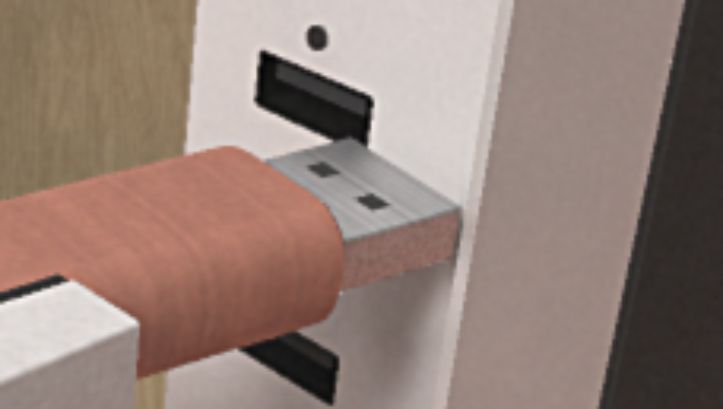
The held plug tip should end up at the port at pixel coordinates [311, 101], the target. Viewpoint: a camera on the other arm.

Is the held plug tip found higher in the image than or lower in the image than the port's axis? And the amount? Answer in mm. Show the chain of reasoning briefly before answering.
Tip at [400, 196], port at [311, 101]
Gap along the axis ≈ 0.5 mm
Pushed straight in, it lands at [405, 195]
Its miss has a component of 117.0 px toward the bottom of the picture
Scale that way ≈ 13.15 px/mm
Offset = 117.0 / 13.15 = 8.9 mm
Answer: lower, 8.9 mm

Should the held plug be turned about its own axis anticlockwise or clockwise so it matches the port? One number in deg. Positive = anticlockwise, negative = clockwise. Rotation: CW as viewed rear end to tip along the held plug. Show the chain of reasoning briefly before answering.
Across its tip, its midline runs from [394, 222] to [406, 169]
Matched to the port, that would run from [396, 223] to [404, 169]
So it's rolled about 5° clockwise
Answer: 5

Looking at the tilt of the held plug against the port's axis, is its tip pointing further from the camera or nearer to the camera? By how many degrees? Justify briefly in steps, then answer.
Tip at [400, 196]
20 mm back along its center line: [185, 256]
If it were straight, that would be at [196, 264]
The difference has a component of 8.9 px further from the camera
At about 8.99 px/mm, that's 8.9 / 8.99 = 1.0 mm
Its rear end leans asin(1.0 / 20) = 3° that way, so its tip points nearer to the camera
Answer: nearer, 3 deg

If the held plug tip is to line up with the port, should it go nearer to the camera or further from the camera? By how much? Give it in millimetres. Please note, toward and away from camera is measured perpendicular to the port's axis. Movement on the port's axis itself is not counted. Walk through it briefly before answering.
Tip at [400, 196], port at [311, 101]
Gap along the axis ≈ 0.5 mm
Pushed straight in, it lands at [405, 195]
Its miss has a component of 61.6 px nearer to the camera
Scale that way ≈ 9.39 px/mm
Offset = 61.6 / 9.39 = 6.6 mm
Answer: further, 6.6 mm

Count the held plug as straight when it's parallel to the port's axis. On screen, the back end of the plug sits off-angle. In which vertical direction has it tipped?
Up
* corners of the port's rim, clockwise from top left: [259, 47], [374, 97], [366, 157], [253, 104]
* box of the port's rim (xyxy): [253, 47, 374, 157]
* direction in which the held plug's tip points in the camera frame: [0.87, -0.22, 0.44]
